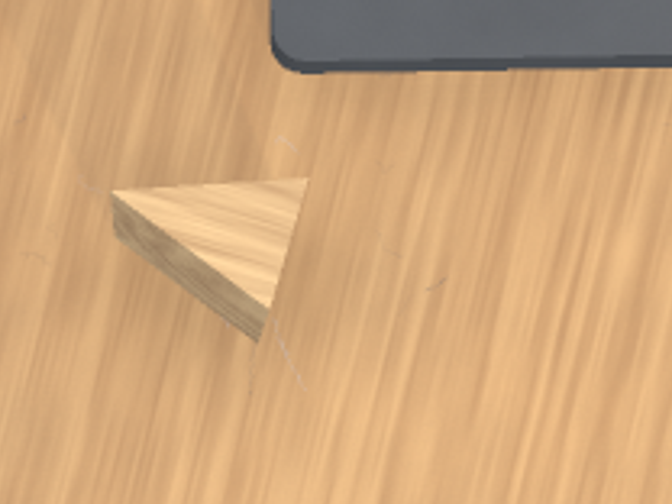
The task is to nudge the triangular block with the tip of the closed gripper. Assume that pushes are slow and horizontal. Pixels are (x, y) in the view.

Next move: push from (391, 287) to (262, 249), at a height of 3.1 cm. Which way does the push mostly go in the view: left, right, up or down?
left

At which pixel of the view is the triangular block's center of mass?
(225, 248)

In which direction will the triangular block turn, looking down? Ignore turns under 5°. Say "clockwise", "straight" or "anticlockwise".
straight
